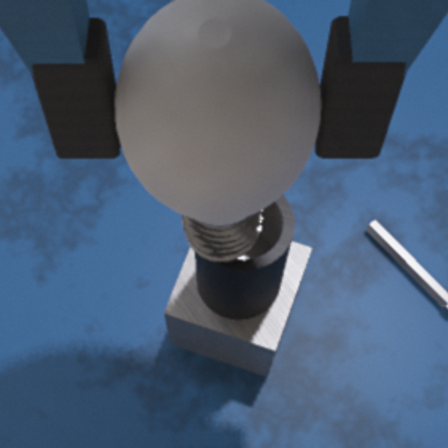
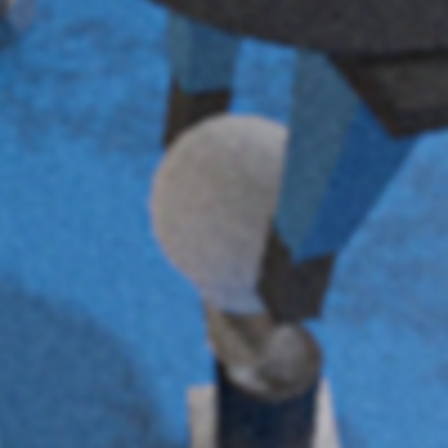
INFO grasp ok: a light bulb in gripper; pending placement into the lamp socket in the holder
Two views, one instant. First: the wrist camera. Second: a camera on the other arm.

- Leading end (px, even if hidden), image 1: [221, 227]
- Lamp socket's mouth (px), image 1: [243, 223]
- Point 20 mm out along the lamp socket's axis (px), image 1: [248, 165]
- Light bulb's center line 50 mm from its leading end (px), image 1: [215, 48]
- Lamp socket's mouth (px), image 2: [268, 356]
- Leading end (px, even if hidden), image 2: [247, 337]
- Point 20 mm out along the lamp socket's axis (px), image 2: [271, 289]
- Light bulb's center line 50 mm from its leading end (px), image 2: [235, 149]
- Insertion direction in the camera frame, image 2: [0.00, 0.66, 0.75]
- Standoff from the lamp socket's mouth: 0.19 cm
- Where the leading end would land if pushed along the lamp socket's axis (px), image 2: [247, 343]
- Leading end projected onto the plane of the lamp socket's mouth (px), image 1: [221, 232]

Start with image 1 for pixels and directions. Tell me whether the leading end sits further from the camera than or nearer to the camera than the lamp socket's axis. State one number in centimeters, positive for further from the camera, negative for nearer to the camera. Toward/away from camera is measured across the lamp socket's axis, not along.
-0.25

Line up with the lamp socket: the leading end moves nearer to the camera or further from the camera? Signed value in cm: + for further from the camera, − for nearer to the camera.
0.25

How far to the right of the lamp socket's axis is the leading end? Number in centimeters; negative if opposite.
-0.47

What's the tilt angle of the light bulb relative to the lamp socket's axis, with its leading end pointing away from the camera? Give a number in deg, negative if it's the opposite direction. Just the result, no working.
3

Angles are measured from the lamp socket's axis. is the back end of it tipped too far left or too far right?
left

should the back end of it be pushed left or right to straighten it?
right
